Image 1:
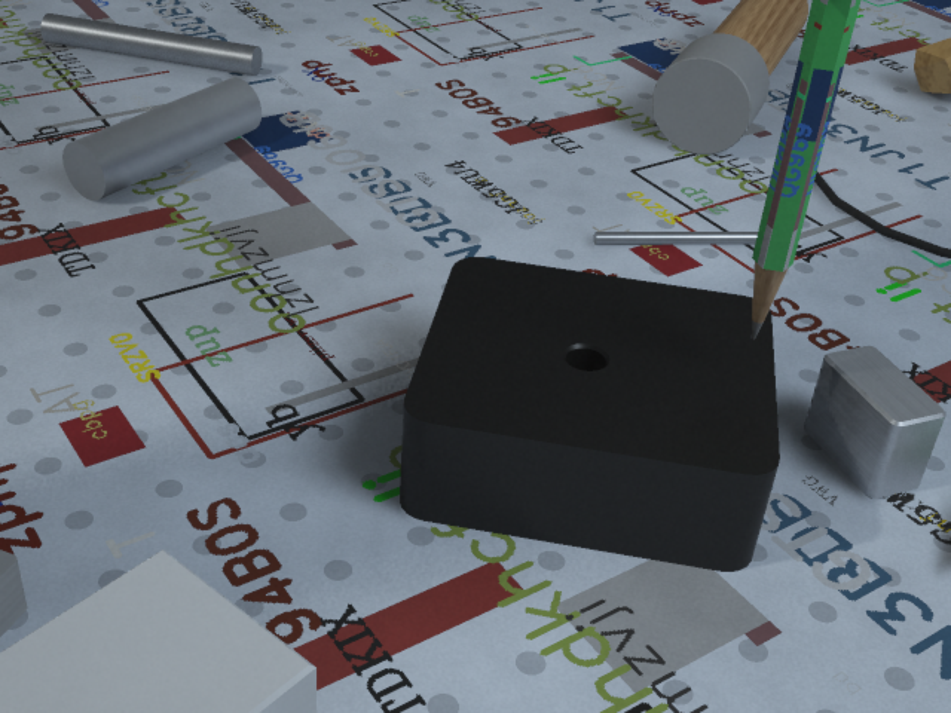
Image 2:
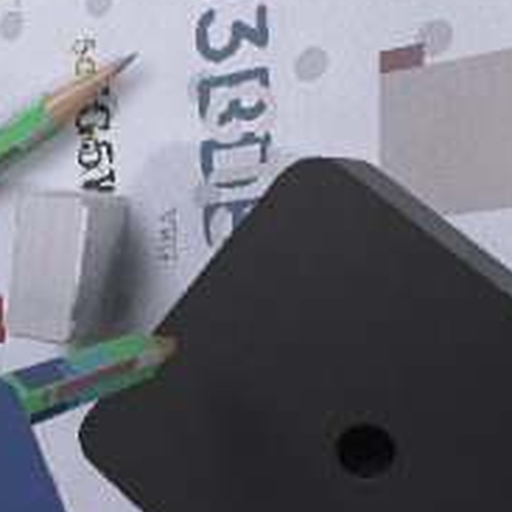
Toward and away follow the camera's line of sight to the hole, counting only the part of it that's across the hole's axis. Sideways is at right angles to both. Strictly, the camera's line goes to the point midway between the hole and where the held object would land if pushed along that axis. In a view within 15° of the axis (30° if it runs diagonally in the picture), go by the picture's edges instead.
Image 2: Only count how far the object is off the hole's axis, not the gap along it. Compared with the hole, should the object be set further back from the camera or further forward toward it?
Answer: Further forward
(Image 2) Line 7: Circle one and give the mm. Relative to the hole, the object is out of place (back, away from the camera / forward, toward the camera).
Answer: Back, away from the camera, 13.9 mm
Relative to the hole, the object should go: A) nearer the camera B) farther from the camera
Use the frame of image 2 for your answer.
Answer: A
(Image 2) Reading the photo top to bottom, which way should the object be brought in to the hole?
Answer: Toward the bottom
